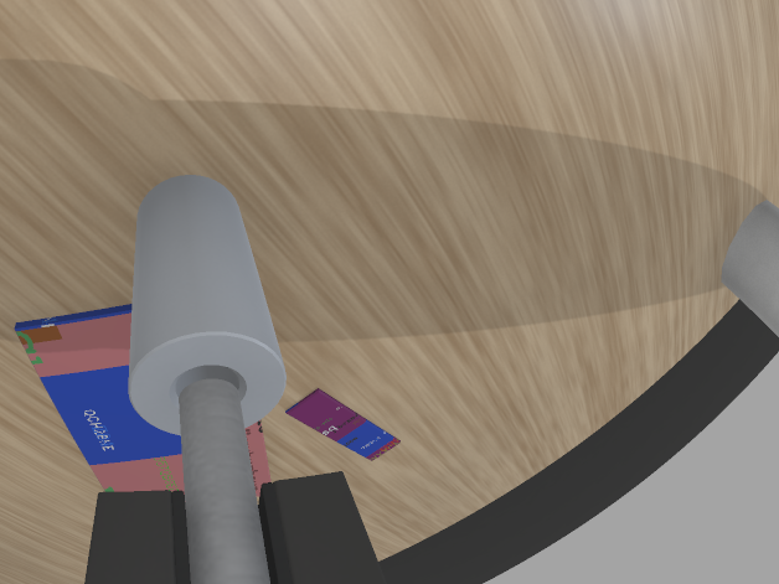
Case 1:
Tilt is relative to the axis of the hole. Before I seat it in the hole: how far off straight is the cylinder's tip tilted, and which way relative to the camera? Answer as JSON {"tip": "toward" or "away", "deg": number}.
{"tip": "toward", "deg": 2}

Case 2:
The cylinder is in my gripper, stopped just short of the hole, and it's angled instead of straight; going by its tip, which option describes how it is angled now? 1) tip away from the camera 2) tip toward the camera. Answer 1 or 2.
2

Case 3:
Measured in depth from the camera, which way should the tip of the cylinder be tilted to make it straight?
Away from the camera
